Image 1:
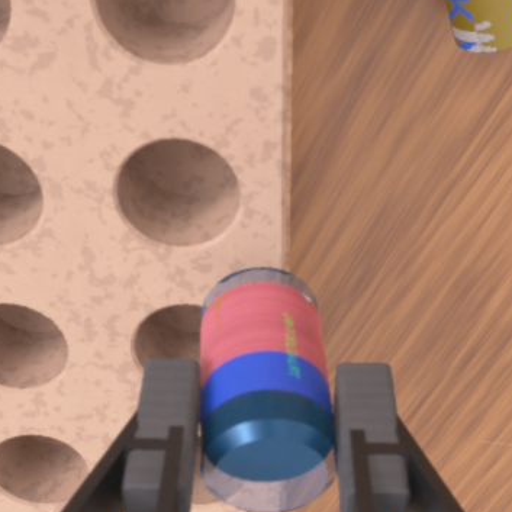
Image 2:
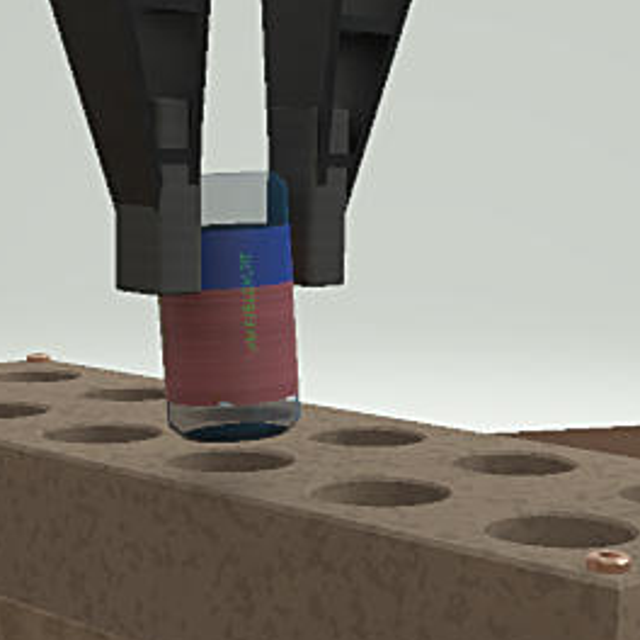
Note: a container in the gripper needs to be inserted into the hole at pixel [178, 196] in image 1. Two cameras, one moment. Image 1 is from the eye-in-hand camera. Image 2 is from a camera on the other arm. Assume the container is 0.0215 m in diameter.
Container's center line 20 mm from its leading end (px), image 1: (264, 381)
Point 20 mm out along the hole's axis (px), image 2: (381, 369)
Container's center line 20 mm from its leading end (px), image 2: (226, 309)
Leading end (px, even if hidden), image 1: (259, 307)
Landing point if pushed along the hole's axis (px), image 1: (260, 279)
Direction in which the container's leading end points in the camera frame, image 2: [0.05, 0.98, 0.22]
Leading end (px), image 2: (235, 432)
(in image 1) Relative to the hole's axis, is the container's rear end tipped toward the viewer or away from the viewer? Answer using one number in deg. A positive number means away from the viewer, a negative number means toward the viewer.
2.1
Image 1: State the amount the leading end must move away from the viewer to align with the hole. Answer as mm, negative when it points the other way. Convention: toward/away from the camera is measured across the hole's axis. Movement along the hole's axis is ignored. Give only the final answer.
-16.5
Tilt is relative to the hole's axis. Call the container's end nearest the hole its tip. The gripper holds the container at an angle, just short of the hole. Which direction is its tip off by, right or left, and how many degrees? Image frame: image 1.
Left, 3.6 degrees
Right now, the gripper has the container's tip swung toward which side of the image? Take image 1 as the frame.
Left
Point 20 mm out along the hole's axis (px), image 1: (167, 257)
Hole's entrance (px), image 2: (378, 490)
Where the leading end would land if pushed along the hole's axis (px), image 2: (235, 486)
